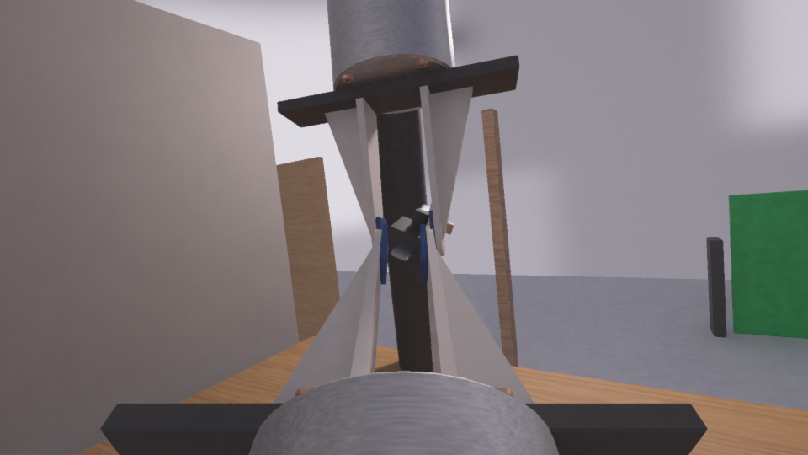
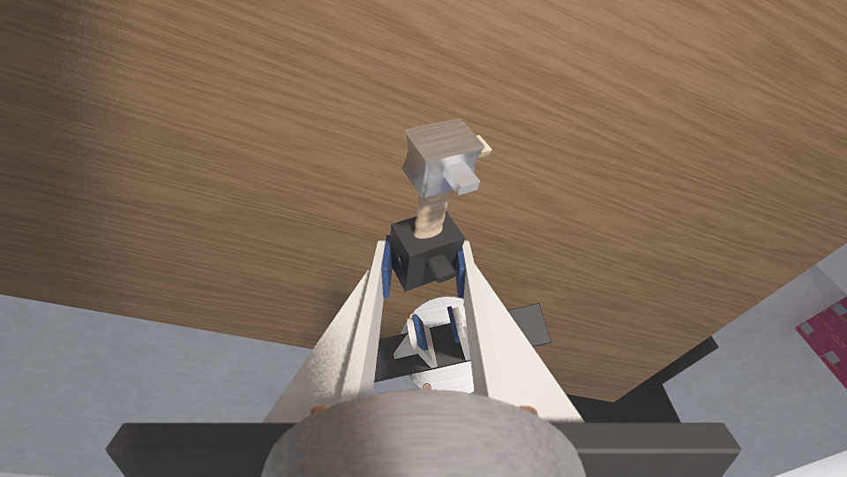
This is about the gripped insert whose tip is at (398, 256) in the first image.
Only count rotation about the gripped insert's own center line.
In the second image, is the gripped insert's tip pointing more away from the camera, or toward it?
away
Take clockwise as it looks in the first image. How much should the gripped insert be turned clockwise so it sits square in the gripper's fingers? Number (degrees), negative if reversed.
-26.6
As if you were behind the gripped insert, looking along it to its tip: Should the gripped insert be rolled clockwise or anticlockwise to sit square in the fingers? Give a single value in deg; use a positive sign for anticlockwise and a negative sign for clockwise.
-26.6
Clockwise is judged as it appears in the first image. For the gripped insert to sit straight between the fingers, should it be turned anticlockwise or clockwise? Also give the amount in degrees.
anticlockwise, 26.6°
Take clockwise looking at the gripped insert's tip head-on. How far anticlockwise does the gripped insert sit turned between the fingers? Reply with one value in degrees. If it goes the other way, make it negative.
-26.6
